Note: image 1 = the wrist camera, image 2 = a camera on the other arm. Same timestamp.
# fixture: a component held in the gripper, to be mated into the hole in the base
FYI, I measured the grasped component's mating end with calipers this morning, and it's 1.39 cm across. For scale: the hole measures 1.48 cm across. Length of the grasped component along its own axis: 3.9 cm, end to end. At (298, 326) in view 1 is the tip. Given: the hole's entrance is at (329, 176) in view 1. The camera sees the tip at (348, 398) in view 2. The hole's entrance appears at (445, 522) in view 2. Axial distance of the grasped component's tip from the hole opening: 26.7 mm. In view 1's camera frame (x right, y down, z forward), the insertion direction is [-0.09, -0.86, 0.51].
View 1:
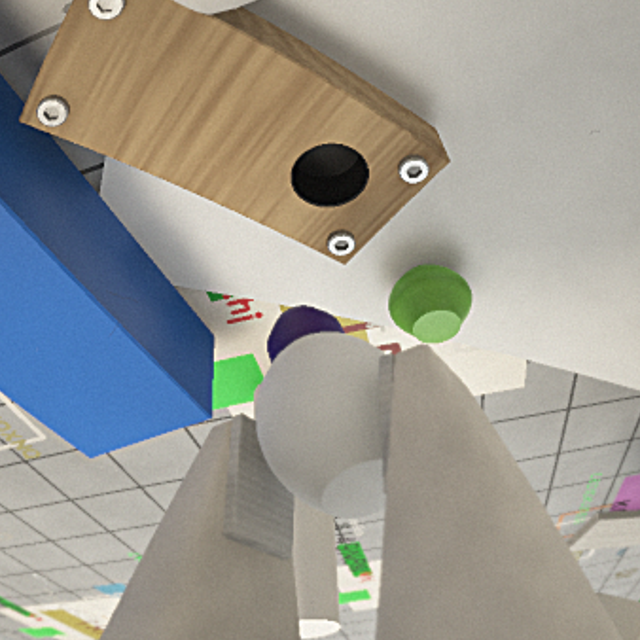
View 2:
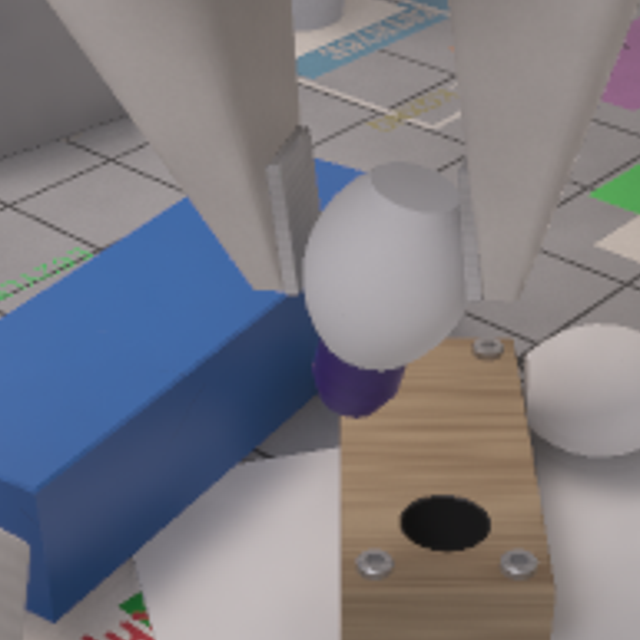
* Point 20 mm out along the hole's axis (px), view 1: (340, 238)
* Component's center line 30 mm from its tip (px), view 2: (399, 239)
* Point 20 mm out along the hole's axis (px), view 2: (450, 425)
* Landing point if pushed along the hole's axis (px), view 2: (347, 531)
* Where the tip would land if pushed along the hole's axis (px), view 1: (292, 235)

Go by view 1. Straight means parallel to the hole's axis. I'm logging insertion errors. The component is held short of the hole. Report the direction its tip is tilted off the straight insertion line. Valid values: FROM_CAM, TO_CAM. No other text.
FROM_CAM

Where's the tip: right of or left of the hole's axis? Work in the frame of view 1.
Left

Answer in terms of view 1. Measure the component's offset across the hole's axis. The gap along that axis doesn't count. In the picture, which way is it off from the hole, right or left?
left

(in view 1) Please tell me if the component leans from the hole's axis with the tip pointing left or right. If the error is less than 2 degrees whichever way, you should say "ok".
Left

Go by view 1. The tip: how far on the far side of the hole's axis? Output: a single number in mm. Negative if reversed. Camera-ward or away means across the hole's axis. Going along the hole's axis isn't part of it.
+13.9

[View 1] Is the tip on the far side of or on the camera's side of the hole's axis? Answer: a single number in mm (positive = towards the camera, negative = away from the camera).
-13.9
